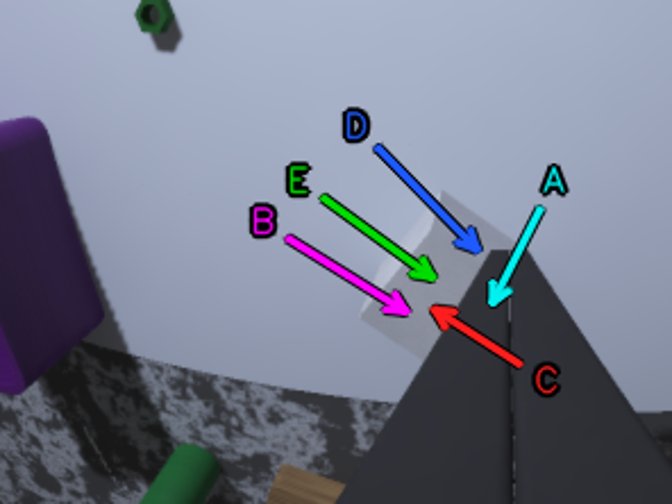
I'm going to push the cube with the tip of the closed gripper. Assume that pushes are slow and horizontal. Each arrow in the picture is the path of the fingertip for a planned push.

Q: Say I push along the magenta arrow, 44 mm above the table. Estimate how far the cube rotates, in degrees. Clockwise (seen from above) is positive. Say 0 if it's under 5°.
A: -26
